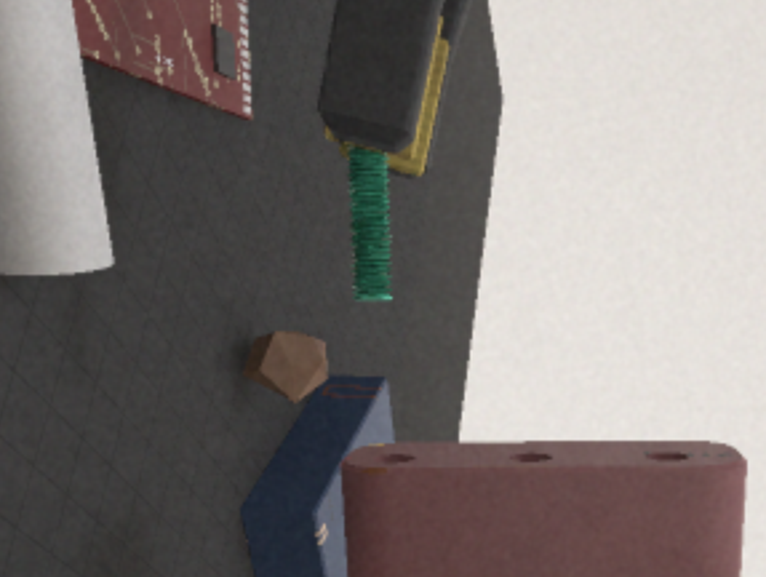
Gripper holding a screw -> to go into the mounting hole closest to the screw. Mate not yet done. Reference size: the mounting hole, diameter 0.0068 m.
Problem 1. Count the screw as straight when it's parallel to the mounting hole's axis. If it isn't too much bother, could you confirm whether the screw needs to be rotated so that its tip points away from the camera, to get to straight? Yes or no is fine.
Yes
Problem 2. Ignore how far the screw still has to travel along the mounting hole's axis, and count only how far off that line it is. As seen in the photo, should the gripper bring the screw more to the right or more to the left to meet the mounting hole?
It should bring it more to the right.
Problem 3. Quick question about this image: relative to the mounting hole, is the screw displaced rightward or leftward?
It's displaced leftward.
